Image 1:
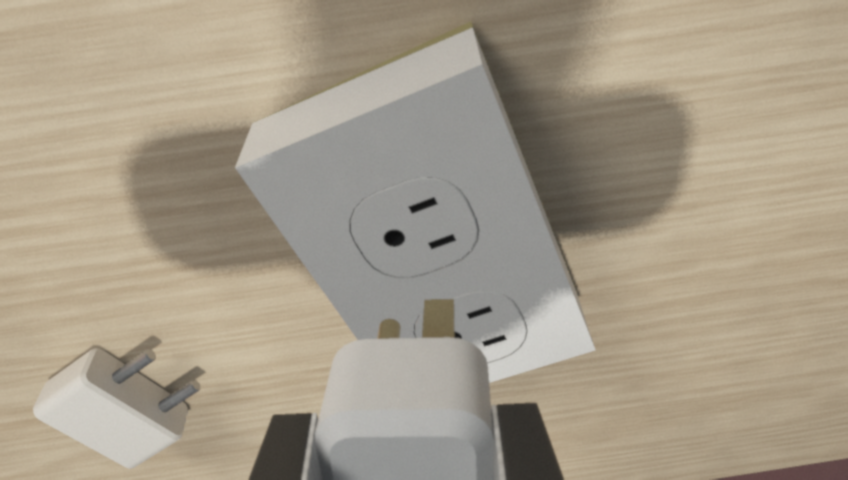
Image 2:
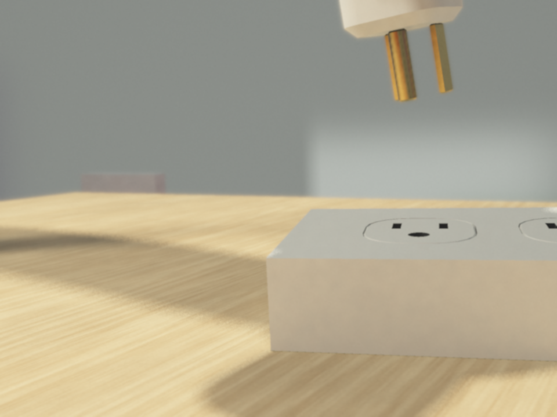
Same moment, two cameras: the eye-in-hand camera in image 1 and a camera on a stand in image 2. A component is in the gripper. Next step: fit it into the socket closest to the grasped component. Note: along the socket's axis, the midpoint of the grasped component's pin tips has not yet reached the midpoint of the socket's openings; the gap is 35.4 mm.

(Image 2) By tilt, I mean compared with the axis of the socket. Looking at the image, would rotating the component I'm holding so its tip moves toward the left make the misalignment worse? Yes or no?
No
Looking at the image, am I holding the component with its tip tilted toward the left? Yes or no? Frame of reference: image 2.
No
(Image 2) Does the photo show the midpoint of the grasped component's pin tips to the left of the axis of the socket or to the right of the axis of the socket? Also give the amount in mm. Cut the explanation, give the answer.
Left, 0.2 mm
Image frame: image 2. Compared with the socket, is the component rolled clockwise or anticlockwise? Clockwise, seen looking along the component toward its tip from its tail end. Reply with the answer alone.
Clockwise
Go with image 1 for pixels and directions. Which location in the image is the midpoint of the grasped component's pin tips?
(417, 325)
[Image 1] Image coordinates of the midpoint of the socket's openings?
(414, 230)
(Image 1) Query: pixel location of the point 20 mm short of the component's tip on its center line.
(412, 388)
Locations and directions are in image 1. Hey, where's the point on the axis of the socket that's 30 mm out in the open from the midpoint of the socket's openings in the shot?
(417, 309)
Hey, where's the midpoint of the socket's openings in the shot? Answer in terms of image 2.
(419, 229)
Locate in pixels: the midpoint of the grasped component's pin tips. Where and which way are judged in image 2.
(416, 98)
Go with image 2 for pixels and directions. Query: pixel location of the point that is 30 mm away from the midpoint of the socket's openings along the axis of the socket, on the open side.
(418, 118)
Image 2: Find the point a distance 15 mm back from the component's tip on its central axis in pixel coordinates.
(407, 40)
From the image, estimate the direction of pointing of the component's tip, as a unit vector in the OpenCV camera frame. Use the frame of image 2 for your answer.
[0.19, 0.97, 0.16]
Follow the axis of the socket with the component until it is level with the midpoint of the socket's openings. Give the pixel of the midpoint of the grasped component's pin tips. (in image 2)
(418, 229)
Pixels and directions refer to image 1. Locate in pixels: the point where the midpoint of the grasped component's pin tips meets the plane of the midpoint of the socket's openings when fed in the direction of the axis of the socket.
(414, 229)
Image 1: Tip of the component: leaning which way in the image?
Right
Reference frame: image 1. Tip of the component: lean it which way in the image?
Left
